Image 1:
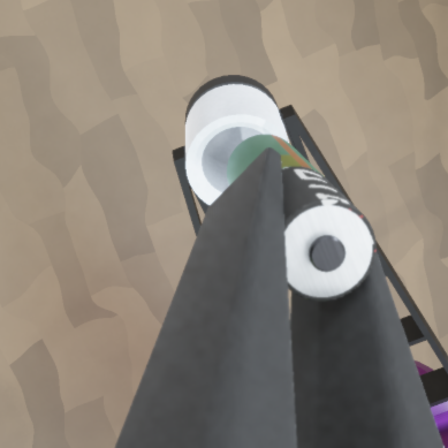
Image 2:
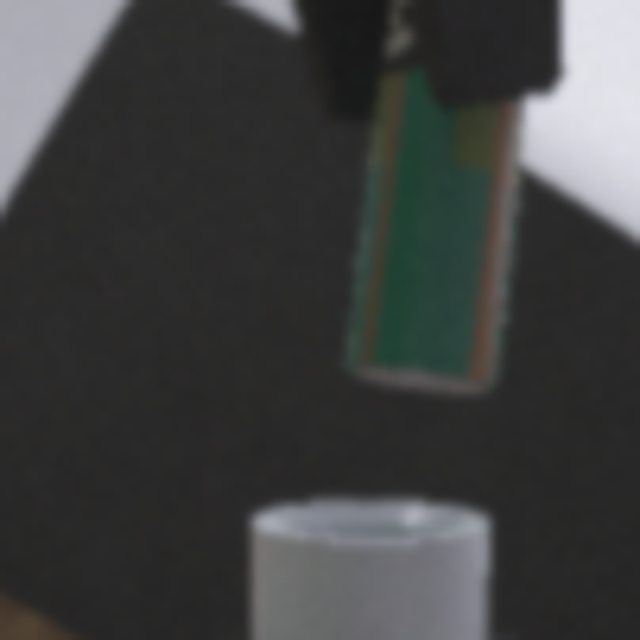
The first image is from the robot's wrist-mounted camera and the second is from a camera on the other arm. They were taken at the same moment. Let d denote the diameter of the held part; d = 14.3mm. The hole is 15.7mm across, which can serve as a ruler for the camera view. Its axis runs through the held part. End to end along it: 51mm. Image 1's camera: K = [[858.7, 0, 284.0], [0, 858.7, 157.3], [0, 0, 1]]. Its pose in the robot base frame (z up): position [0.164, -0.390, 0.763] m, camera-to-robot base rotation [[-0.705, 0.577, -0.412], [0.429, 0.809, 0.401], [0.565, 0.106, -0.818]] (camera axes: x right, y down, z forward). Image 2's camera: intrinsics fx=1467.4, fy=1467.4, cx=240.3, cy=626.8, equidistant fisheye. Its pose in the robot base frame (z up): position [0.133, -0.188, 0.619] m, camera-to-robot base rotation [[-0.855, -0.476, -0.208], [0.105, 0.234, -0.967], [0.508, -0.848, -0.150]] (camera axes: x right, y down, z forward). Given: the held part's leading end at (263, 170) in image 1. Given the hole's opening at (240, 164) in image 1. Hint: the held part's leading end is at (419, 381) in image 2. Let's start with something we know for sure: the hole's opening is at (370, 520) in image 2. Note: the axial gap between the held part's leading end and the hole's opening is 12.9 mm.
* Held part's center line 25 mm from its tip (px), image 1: (289, 204)
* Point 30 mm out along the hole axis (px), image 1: (251, 234)
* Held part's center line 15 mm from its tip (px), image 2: (438, 228)
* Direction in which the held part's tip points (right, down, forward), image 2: [-0.13, 0.99, 0.08]
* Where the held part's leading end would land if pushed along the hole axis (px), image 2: (418, 515)
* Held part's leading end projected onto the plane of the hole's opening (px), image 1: (257, 144)
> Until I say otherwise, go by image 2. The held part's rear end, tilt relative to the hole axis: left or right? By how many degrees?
7.1 deg right
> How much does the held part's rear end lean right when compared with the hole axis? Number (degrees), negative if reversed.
+7.1
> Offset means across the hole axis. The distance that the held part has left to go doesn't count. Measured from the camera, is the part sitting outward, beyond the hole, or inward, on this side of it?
Outward
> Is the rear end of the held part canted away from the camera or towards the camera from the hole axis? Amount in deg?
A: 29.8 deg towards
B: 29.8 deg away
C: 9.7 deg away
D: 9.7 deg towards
C
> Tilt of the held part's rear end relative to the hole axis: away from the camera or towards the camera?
Away
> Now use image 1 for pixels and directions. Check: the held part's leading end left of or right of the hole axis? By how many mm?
4.4 mm right
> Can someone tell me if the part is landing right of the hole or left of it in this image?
It's landing right of it.
